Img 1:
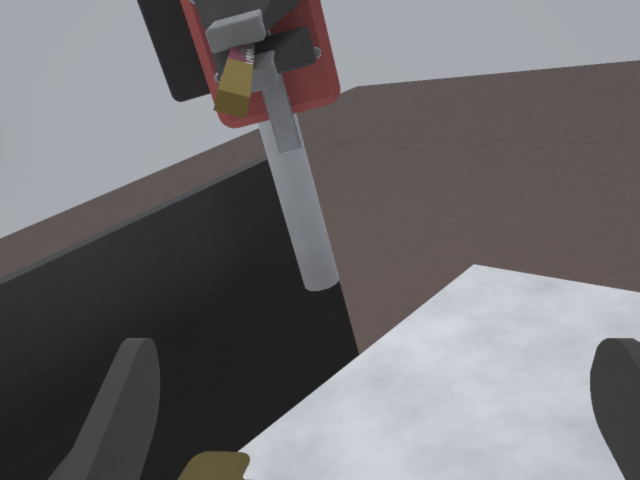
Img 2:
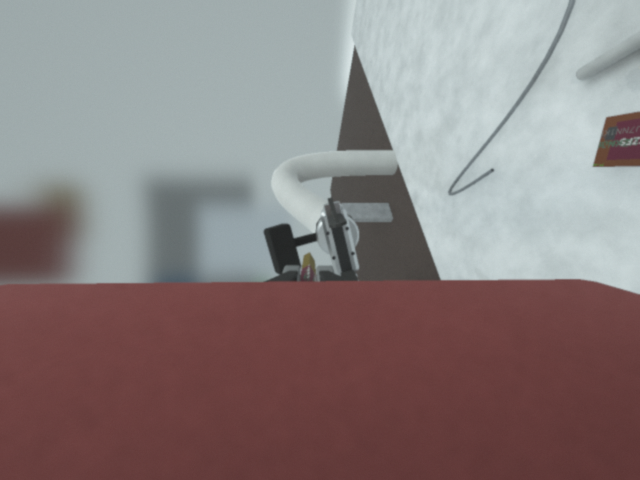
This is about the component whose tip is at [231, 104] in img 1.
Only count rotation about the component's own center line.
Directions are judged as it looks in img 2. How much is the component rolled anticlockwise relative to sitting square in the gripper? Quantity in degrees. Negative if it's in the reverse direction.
29

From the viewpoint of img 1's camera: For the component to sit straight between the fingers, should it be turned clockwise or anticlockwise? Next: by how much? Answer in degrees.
Anticlockwise, 29°

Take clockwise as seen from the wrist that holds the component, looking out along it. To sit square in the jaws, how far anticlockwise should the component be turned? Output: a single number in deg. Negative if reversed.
-29
